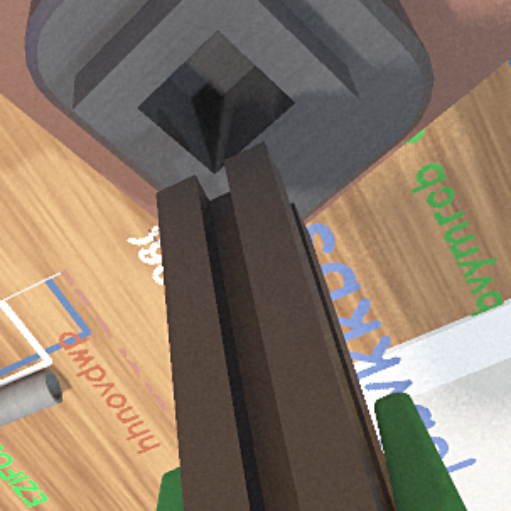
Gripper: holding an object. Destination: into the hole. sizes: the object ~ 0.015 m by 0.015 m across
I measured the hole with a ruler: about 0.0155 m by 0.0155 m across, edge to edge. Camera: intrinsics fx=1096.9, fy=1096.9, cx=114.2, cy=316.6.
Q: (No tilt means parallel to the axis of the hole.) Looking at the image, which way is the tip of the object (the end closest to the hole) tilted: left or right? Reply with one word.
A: left

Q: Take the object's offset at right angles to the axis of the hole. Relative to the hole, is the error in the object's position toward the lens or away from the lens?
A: Away from the lens

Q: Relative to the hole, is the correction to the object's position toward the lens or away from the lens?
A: Toward the lens

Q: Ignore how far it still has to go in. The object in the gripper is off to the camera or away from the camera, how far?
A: Away from the camera, 6.9 mm.

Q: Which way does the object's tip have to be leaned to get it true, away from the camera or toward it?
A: Toward

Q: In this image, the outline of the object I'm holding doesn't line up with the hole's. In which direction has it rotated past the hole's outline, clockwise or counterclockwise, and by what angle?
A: Clockwise, 19.2°.

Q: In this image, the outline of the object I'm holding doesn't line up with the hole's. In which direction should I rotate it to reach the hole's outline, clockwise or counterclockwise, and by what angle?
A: Counterclockwise, 19.2°.
